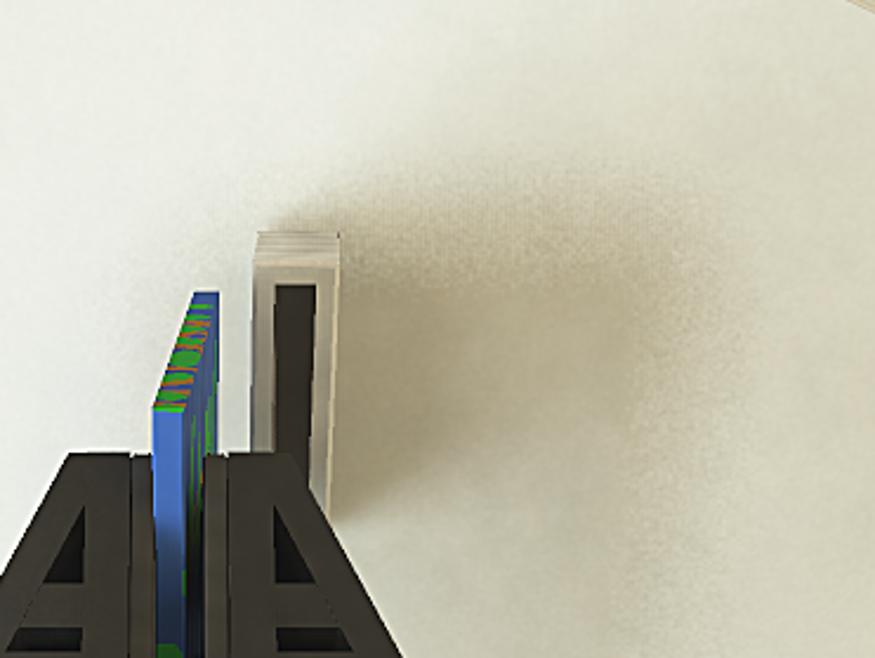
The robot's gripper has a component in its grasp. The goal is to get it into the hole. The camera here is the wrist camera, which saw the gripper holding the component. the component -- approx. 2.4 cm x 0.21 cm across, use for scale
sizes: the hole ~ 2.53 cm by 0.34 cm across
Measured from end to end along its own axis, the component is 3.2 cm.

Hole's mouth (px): (291, 430)
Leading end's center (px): (206, 428)
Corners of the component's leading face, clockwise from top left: (194, 290), (219, 291), (217, 555), (194, 554)
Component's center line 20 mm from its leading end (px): (185, 514)
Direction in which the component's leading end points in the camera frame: [0.09, -0.40, 0.91]
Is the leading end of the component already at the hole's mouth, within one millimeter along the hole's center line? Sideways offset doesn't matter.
Yes
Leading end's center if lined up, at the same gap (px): (291, 430)
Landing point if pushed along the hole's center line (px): (206, 427)
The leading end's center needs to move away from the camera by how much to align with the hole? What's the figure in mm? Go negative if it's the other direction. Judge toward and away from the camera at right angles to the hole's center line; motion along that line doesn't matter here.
-0.9
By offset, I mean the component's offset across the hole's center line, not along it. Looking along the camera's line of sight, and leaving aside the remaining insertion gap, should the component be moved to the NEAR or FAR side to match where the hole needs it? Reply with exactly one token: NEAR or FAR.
NEAR
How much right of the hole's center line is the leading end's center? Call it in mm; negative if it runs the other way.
-7.3
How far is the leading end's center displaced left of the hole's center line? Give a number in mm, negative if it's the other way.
7.3
